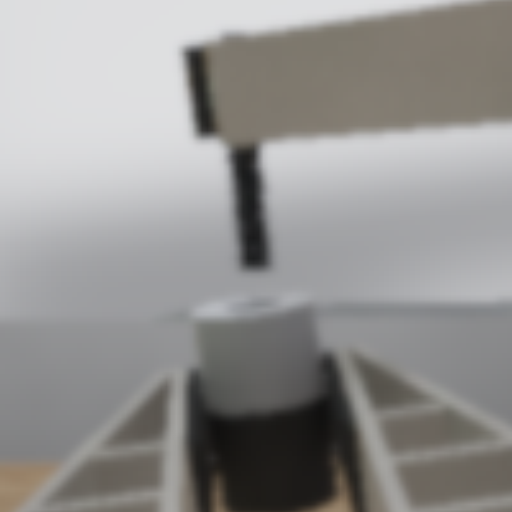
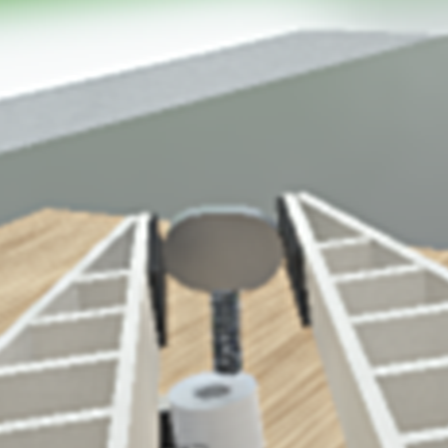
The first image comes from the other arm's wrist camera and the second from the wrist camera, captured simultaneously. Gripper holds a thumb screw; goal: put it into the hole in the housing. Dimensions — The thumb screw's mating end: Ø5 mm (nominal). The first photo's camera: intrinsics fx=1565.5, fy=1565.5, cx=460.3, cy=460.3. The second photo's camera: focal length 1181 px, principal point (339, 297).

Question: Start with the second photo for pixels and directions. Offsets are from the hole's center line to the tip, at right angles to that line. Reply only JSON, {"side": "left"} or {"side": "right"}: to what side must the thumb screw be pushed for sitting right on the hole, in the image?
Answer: {"side": "left"}
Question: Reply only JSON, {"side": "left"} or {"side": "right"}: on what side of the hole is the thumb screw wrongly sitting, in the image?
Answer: {"side": "right"}
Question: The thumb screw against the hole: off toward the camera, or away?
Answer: toward the camera
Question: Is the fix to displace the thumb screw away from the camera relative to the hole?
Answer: Yes
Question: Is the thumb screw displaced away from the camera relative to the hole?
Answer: No
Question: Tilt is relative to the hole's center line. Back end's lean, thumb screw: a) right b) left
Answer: a
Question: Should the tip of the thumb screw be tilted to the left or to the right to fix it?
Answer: The tip should be tilted to the right.
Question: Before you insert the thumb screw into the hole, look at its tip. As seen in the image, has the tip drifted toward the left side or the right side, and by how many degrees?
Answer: The left side, 5 degrees
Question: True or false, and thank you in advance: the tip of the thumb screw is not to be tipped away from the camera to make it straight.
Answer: True
